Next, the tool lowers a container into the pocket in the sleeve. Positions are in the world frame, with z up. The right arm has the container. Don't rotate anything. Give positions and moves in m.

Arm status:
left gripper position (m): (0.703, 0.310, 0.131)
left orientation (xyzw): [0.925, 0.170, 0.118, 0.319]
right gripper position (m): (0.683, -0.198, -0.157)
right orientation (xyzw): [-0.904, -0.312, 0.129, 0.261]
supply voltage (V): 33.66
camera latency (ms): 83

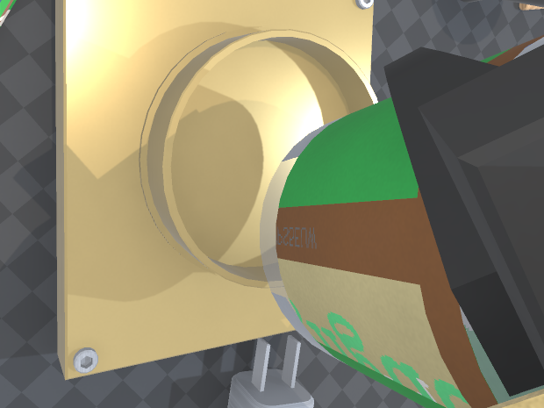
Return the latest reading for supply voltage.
33.66 V
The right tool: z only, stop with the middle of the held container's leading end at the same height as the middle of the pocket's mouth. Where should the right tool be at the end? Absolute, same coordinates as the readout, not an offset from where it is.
(0.683, -0.198, -0.182)
